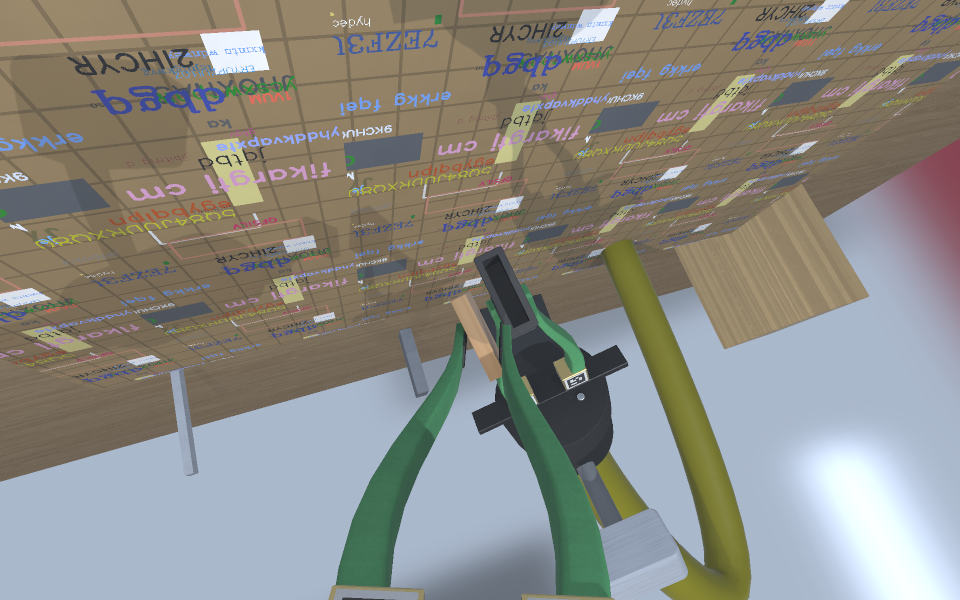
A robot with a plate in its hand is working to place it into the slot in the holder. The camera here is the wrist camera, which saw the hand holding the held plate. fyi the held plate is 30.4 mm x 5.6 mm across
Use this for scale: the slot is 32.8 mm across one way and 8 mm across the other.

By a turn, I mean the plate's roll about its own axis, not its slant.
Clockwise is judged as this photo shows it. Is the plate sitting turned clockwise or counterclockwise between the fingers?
Counterclockwise
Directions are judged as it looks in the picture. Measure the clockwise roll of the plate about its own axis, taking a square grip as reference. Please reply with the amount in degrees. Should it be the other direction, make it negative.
-29
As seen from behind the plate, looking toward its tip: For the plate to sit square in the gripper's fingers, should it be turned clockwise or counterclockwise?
Clockwise
